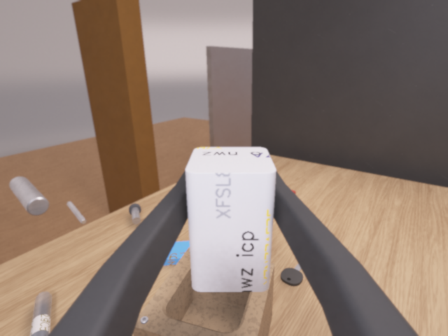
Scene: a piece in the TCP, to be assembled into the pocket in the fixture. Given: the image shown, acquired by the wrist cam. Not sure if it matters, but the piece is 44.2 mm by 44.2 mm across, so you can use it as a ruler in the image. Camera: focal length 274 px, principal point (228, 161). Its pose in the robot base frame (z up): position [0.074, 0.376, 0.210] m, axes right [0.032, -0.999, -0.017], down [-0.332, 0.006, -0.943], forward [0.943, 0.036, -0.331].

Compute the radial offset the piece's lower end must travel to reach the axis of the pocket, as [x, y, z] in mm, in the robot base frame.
[12.5, 14.4, 0.0]
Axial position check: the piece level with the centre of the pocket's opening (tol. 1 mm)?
No
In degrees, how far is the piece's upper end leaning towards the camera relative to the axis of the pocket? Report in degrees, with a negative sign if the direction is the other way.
0
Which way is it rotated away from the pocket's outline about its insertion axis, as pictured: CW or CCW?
CCW
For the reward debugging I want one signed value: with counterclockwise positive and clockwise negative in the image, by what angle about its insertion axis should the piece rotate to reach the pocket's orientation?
-18°
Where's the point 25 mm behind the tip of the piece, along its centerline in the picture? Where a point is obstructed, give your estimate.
(230, 230)
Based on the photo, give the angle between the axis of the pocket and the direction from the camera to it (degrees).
45
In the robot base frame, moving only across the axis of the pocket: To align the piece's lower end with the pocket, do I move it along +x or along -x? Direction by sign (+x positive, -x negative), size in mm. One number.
12.5
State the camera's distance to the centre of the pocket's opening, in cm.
21.7 cm
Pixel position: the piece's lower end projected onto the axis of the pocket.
(209, 252)
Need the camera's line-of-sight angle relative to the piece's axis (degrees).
50
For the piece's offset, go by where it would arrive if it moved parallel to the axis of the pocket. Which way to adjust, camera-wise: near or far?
Far.
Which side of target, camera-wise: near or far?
Near.
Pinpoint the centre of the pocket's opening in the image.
(211, 291)
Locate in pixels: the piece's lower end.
(230, 264)
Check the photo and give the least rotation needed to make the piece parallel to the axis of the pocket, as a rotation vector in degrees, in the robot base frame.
[-1, 0, 0]
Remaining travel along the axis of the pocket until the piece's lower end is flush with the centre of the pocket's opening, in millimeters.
34.1 mm
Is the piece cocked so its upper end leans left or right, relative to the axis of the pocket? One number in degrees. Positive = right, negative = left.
1
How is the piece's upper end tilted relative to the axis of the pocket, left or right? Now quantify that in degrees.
1° right
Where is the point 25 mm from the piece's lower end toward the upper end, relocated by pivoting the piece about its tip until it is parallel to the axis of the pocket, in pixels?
(229, 230)
